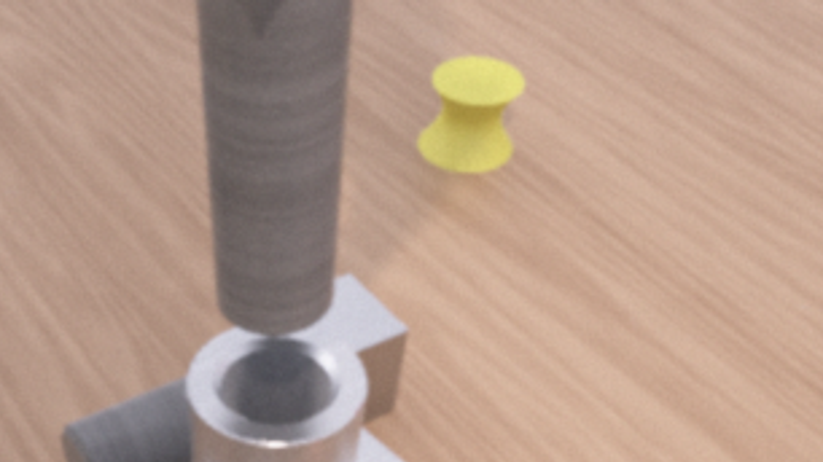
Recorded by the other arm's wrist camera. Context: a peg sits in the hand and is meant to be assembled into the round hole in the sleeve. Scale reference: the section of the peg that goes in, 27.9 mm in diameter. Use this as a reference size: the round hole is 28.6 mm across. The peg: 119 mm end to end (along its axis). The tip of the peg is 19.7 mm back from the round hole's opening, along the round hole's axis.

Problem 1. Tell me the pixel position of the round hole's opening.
(276, 379)
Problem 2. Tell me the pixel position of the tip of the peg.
(274, 299)
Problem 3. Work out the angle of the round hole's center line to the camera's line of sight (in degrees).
50°
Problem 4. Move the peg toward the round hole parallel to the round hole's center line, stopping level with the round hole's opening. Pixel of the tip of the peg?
(272, 368)
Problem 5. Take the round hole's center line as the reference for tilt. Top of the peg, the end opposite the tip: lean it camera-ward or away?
Away
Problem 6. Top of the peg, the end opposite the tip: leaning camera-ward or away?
Camera-ward
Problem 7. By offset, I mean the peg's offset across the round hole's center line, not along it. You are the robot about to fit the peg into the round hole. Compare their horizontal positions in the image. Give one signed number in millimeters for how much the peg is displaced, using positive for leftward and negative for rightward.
+1.2 mm
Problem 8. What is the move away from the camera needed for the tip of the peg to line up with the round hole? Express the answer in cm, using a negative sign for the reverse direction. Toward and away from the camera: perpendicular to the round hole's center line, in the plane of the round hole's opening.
-0.42
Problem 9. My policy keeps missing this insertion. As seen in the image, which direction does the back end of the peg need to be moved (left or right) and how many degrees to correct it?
Right, 2 degrees
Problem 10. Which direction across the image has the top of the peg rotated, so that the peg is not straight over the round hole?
Left
